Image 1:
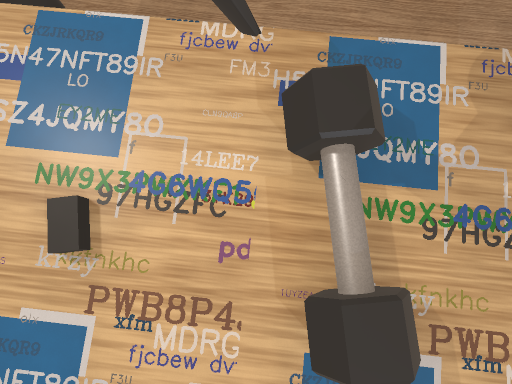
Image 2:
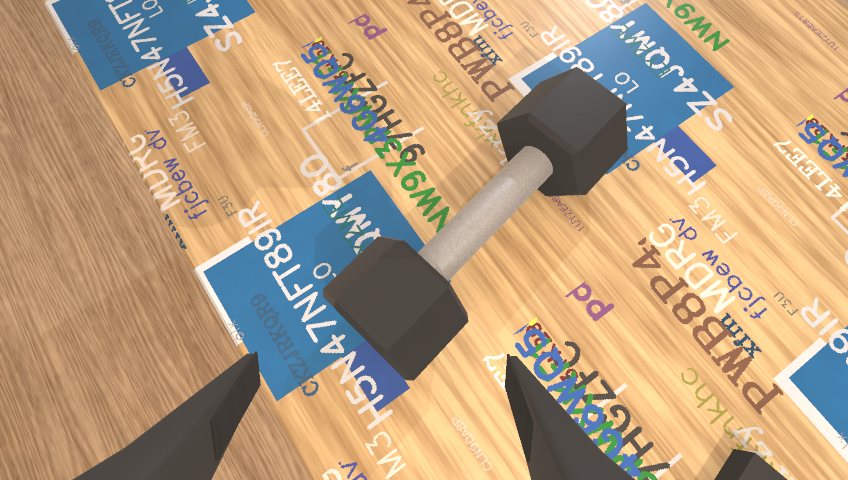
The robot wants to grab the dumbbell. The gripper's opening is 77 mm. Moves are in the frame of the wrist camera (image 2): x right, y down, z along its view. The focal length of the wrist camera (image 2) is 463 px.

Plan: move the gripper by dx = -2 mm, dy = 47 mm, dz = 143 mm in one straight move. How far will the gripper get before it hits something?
About 136 mm

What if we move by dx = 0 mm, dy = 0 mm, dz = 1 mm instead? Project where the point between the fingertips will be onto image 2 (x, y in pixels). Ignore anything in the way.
[383, 368]

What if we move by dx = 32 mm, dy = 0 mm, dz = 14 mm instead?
[480, 357]

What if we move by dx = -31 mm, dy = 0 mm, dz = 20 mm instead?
[300, 353]

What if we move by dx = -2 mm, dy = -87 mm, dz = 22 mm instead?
[382, 112]

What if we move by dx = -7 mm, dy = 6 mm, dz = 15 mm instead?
[365, 374]

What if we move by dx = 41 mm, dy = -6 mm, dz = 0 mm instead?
[513, 350]

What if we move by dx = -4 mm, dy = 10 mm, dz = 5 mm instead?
[370, 396]
